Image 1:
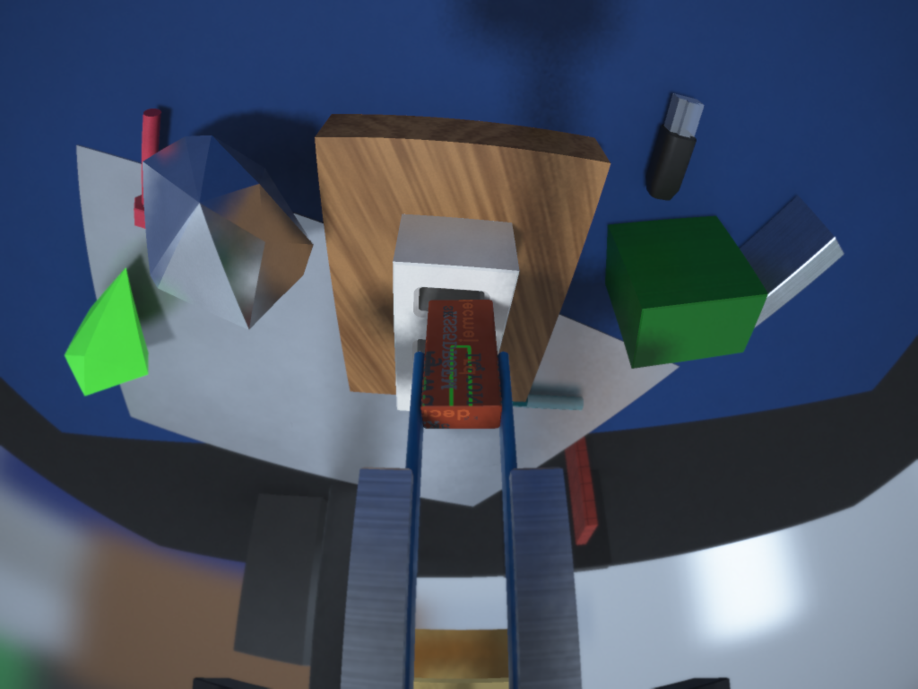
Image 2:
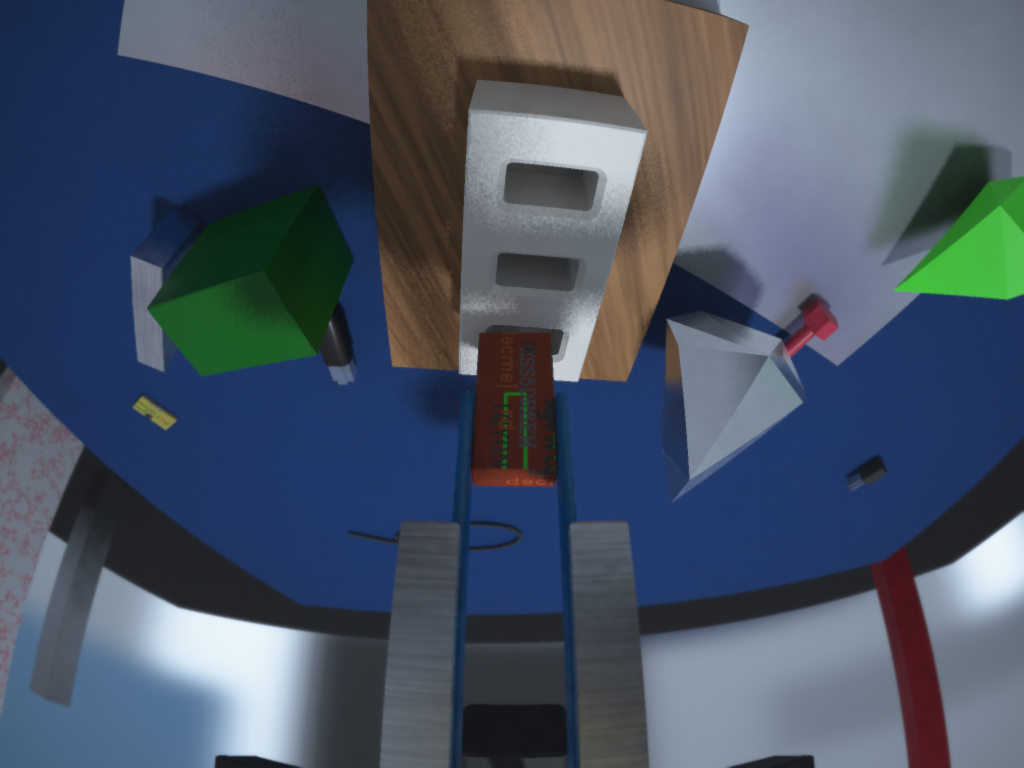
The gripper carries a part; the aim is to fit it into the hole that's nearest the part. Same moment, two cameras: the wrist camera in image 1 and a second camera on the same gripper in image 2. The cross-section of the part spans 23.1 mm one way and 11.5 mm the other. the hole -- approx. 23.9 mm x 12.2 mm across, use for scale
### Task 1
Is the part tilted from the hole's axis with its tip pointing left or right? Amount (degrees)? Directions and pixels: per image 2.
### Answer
0°

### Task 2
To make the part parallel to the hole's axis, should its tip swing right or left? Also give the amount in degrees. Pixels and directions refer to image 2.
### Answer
0°

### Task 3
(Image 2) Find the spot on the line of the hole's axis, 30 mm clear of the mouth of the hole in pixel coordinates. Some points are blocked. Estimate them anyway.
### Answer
[527, 417]

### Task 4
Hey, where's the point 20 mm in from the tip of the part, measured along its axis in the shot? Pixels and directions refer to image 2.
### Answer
[514, 394]

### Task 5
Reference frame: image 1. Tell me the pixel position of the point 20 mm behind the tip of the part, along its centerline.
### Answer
[461, 350]

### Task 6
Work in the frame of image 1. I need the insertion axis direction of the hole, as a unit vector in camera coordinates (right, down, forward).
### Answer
[0.00, -0.76, 0.65]

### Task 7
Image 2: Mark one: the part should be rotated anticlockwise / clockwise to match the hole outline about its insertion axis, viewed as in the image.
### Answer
clockwise

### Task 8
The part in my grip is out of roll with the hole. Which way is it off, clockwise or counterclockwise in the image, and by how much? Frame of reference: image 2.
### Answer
Counterclockwise, by 6°.

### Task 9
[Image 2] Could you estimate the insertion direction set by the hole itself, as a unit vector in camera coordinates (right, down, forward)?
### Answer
[0.00, -0.76, 0.65]

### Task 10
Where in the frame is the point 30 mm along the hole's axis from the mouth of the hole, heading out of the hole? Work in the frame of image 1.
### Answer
[449, 370]

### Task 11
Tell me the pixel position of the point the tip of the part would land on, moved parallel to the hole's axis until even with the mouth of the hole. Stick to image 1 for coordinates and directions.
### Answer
[460, 308]

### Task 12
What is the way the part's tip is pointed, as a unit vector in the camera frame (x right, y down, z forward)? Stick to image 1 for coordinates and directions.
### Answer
[-0.01, -0.70, 0.71]

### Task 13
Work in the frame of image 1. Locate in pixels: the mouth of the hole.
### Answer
[450, 304]

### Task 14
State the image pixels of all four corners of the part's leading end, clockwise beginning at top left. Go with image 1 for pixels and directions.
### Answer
[428, 299], [492, 299], [491, 323], [430, 323]

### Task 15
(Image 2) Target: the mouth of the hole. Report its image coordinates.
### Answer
[526, 344]

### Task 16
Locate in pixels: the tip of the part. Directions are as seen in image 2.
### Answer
[515, 343]

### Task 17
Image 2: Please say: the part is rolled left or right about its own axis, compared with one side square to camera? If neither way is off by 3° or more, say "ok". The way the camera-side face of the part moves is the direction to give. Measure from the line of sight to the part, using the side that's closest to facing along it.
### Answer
ok

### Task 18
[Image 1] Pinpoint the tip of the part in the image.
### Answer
[460, 311]

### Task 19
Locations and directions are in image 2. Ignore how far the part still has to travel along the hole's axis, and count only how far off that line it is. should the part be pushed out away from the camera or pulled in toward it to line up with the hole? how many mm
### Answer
pushed out away from the camera, 2.1 mm

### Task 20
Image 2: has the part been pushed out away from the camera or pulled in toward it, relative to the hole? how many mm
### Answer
pulled in toward the camera, 2.1 mm

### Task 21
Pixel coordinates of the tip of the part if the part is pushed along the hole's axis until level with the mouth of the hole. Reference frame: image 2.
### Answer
[515, 339]

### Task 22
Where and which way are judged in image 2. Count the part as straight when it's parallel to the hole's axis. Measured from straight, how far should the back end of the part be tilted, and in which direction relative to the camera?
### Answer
5°, toward the camera
